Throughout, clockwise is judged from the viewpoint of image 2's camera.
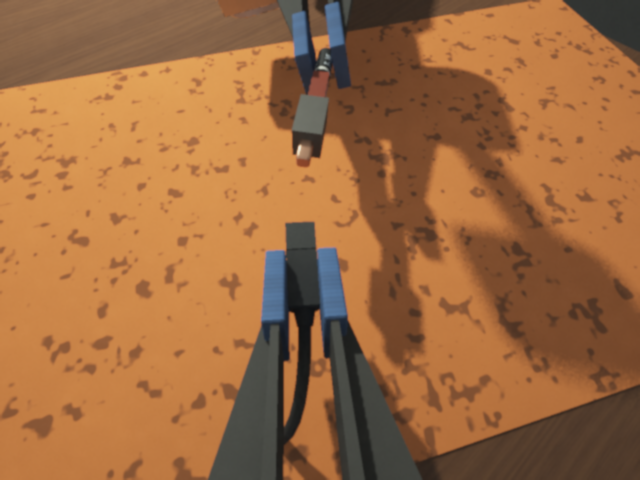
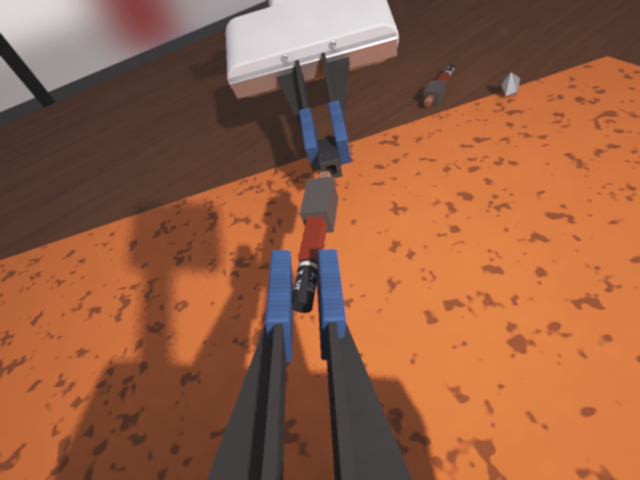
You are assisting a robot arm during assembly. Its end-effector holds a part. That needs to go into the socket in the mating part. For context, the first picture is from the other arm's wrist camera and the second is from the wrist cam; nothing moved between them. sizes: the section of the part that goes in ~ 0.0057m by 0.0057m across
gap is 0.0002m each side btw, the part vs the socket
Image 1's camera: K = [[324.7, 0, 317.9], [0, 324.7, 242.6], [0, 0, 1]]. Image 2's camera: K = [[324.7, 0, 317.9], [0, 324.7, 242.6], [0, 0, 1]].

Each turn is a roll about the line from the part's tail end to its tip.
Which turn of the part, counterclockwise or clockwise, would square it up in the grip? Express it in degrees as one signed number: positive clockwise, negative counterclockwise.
16
